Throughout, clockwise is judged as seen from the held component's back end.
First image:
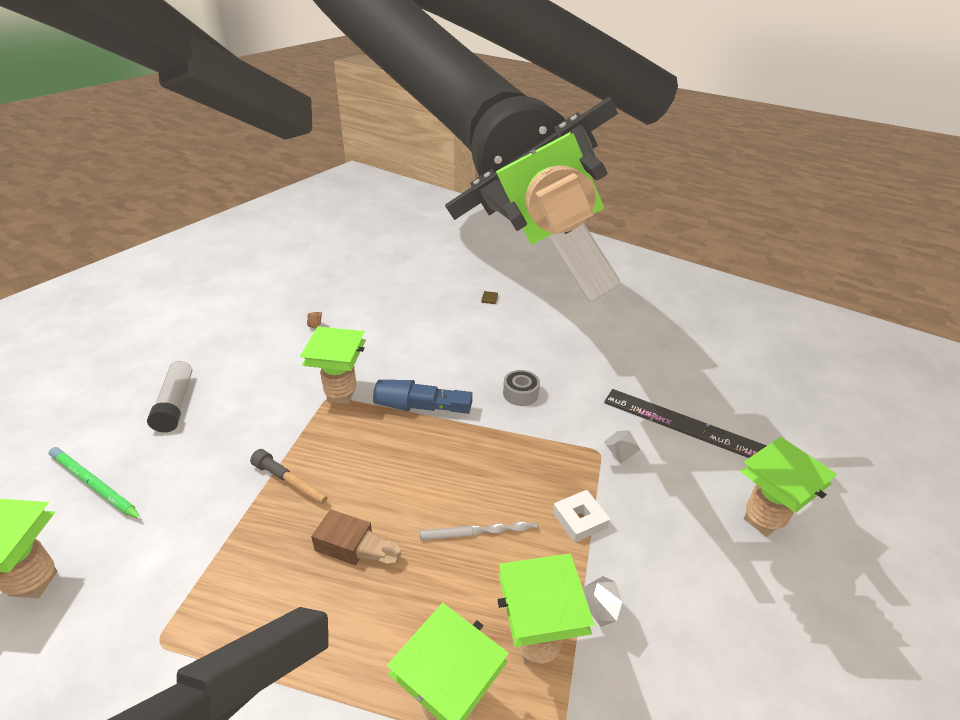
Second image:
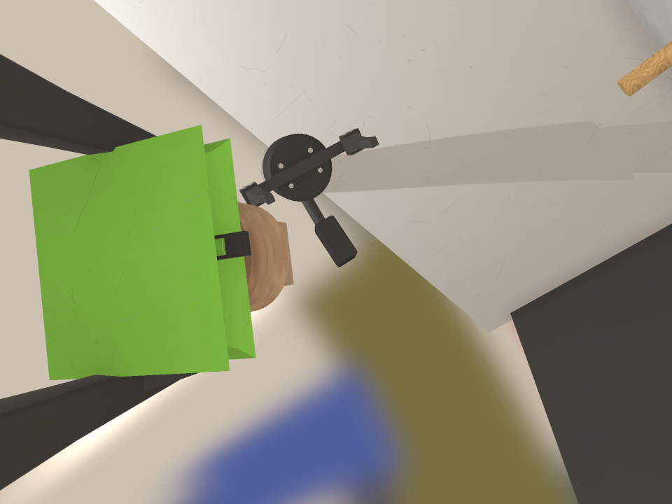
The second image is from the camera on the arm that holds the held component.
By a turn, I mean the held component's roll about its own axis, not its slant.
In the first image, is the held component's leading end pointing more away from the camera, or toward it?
toward
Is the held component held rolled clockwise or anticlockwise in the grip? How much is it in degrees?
5 degrees anticlockwise
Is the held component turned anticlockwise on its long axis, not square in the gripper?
yes
